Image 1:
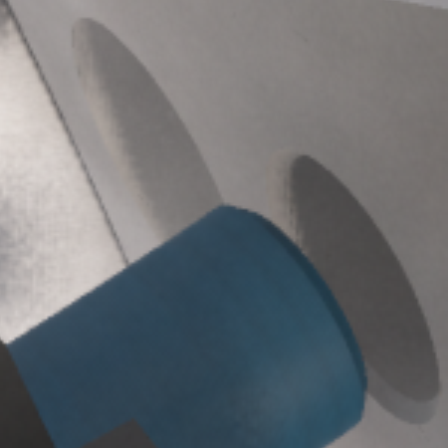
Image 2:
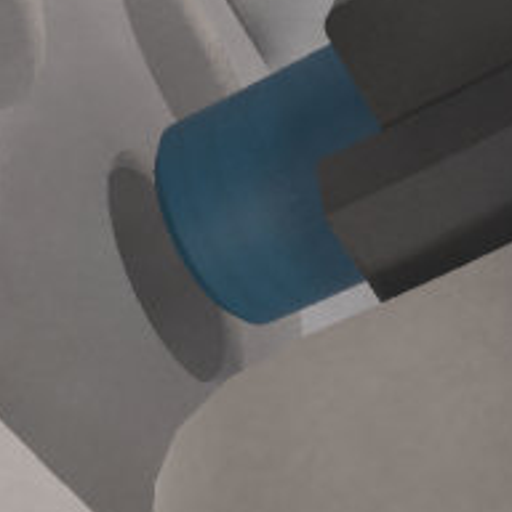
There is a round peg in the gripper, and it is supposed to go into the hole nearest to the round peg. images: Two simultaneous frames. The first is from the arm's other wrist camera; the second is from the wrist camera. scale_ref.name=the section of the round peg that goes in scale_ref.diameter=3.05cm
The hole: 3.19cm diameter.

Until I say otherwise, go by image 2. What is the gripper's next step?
Swing the round peg's back end 4 degrees to the far side, pivoting on its tip. Move the round peg 3.4 mm toward the bottom of the picture and 2.9 mm to the near side. Then slide it straight in.

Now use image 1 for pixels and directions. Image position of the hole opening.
(349, 288)

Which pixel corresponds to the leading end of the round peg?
(299, 307)

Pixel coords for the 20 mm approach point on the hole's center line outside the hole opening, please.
(203, 376)

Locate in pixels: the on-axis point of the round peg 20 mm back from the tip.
(160, 402)

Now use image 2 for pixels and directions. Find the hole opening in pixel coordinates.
(179, 268)

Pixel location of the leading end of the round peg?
(209, 229)

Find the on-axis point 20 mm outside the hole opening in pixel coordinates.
(314, 210)

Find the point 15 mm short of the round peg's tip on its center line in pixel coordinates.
(305, 183)

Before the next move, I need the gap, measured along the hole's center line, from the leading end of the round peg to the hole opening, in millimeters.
5.1 mm

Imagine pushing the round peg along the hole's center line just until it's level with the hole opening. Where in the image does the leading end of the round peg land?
(176, 242)

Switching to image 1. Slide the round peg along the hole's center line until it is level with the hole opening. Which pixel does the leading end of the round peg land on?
(333, 285)

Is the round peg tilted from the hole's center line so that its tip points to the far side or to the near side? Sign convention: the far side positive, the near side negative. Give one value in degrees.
0
